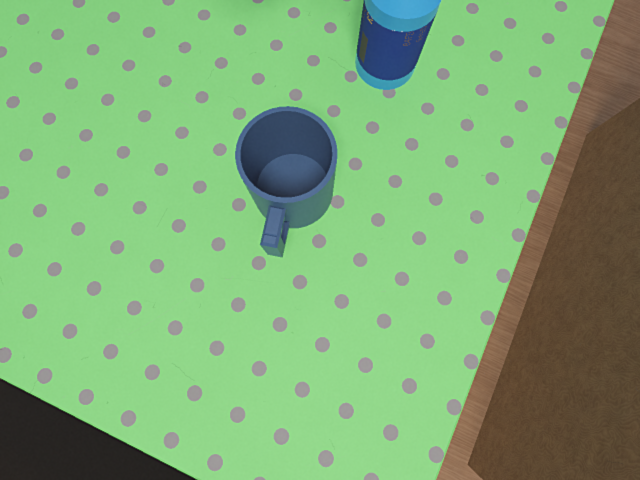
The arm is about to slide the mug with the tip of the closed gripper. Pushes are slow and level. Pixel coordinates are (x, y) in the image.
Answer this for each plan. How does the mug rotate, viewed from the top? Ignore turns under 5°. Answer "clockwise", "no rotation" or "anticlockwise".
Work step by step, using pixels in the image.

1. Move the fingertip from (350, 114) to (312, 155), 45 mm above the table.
Center of mass: (289, 183)
Looking along the push, its line passes 1 mm left of the center of mass.
That leaves almost no lever to turn it.
Answer: no rotation
